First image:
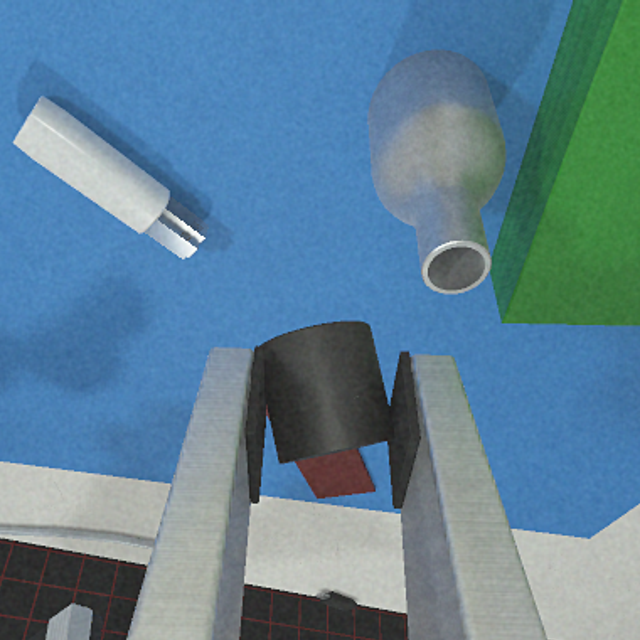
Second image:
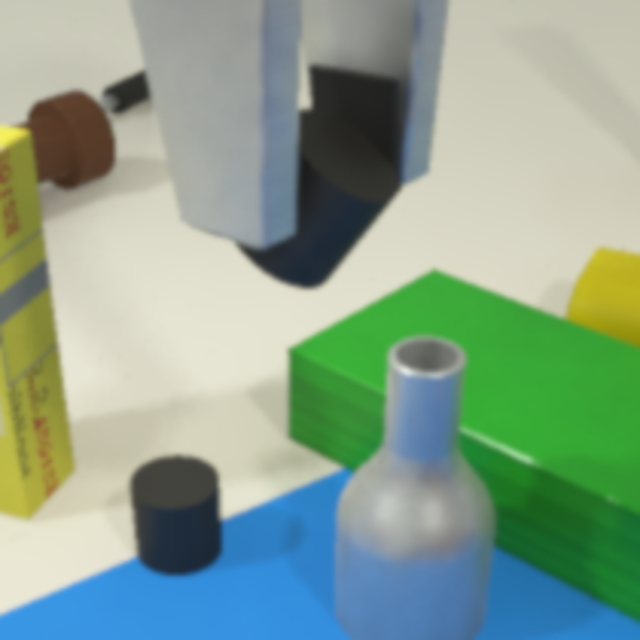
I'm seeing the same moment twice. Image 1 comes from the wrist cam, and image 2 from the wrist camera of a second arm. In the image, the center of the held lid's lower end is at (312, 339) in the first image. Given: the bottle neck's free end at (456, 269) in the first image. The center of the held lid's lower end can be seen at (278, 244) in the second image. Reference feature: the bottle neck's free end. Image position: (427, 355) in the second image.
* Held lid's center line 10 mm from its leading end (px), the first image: (325, 398)
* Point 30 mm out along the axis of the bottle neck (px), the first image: (476, 383)
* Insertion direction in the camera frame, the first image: [0.03, -0.81, 0.59]
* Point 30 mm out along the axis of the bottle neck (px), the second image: (438, 199)
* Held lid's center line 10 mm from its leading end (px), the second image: (312, 198)
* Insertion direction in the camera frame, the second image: [0.00, 0.81, 0.58]
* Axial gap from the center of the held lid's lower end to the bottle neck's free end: 29.0 mm
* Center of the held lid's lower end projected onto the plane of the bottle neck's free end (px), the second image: (280, 400)
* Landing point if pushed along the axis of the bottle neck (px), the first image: (315, 228)

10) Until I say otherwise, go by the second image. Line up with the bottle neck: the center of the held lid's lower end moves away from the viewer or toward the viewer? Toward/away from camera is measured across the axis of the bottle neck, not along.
Away

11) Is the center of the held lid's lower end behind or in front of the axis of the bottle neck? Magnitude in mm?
16.4 mm in front

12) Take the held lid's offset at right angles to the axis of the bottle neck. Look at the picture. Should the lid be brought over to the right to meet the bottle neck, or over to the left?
right

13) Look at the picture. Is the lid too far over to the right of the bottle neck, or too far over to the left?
left

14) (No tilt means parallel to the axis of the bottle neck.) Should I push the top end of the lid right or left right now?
Left

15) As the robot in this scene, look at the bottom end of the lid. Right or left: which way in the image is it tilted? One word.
left

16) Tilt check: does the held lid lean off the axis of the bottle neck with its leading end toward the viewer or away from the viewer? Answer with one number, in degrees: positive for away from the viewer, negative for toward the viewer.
+9

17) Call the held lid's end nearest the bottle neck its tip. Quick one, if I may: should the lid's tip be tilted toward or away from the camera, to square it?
Toward

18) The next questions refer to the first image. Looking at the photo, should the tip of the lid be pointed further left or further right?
It should be pointed further right.

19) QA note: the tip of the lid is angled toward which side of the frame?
Left
